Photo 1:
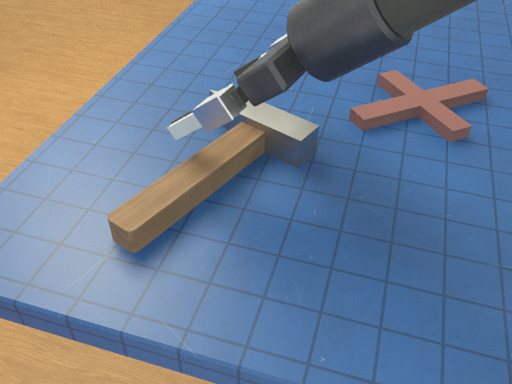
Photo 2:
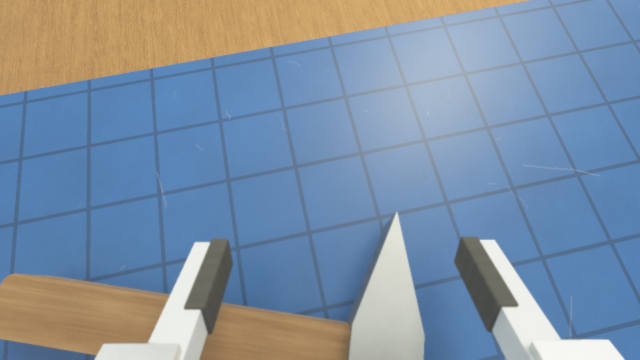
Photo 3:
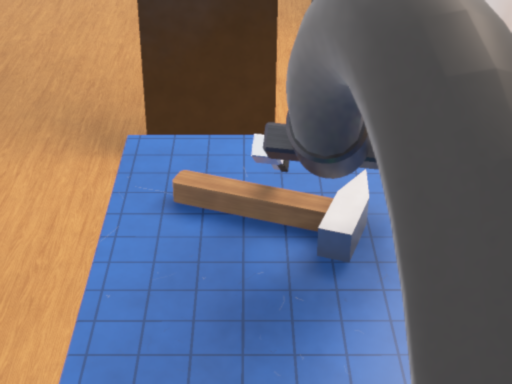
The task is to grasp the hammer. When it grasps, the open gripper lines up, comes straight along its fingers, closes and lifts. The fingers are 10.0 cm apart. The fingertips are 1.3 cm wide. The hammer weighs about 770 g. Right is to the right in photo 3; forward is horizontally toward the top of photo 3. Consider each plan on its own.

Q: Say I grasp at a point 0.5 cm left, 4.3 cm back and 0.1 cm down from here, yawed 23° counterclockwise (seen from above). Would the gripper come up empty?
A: Yes.

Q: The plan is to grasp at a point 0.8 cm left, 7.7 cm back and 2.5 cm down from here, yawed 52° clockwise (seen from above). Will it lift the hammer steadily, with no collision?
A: No
